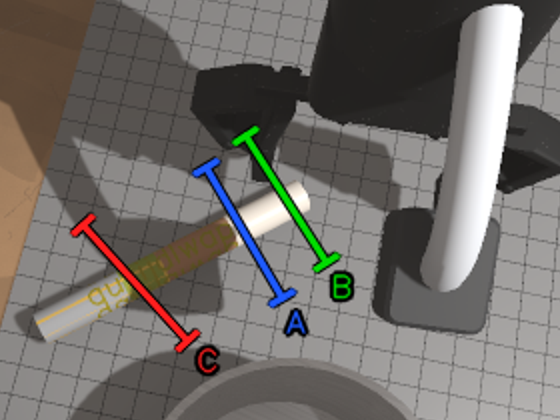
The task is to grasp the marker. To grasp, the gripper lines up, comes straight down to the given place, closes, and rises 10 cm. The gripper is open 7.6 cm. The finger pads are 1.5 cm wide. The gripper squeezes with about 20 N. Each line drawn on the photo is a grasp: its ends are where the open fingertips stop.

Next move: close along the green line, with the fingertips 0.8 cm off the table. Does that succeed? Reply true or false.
true
